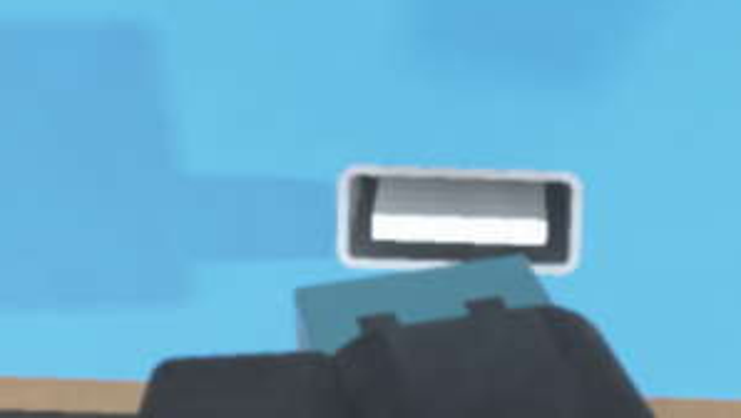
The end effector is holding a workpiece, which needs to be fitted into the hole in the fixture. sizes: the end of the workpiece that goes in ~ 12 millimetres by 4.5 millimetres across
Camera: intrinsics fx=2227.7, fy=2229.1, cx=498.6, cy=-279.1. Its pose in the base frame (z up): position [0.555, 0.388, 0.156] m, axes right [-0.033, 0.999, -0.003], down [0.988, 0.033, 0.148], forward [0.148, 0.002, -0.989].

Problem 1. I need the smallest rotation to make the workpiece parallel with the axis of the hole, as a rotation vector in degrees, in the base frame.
[13, 0, 0]

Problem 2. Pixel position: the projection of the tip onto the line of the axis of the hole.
[455, 297]

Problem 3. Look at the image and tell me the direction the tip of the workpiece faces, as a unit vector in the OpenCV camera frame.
[-0.23, -0.15, 0.96]

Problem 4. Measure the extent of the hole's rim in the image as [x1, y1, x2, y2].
[346, 173, 573, 265]

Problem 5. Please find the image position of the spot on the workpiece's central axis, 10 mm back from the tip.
[453, 397]

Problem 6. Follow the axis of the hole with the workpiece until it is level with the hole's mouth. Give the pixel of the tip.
[420, 232]

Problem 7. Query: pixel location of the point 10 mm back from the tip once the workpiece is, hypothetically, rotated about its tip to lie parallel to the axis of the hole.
[403, 399]

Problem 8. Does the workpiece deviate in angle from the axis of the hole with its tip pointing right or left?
Left

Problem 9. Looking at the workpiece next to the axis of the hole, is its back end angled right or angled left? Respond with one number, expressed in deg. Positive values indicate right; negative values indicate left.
13

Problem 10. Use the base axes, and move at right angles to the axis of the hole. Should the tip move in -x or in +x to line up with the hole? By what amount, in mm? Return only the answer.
-x, 0.8 mm

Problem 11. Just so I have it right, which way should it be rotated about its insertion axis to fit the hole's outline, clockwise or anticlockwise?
Clockwise

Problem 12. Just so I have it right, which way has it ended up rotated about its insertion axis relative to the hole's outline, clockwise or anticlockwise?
Anticlockwise

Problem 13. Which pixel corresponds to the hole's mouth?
[459, 219]

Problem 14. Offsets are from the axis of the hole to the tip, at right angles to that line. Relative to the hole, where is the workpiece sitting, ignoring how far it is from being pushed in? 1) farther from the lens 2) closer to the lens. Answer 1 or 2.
1

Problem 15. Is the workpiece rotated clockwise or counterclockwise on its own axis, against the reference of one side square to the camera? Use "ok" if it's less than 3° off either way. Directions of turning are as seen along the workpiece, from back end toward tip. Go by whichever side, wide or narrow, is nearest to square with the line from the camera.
Clockwise
